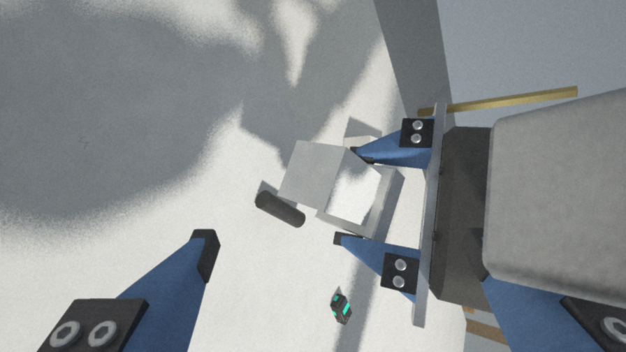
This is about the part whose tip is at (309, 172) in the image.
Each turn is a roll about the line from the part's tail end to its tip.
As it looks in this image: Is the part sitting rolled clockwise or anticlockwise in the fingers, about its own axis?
clockwise

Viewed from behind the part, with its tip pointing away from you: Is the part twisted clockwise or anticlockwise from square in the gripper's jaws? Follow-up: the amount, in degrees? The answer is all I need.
10° anticlockwise
